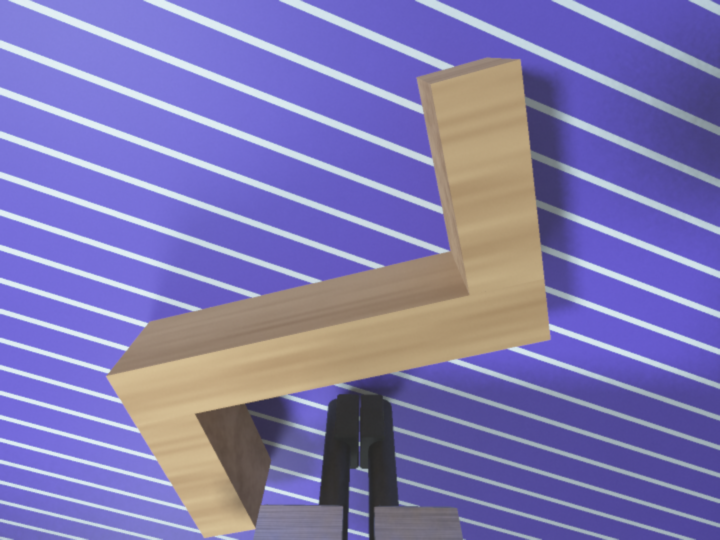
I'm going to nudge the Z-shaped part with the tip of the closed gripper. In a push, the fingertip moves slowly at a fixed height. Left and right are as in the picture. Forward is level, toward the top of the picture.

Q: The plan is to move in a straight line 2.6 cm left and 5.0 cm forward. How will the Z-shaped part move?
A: It slides, and turns clockwise by about 20° (seen from above).

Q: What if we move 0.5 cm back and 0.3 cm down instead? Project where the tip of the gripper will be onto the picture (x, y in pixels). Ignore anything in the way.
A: (359, 414)

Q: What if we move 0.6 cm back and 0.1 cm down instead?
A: (359, 422)
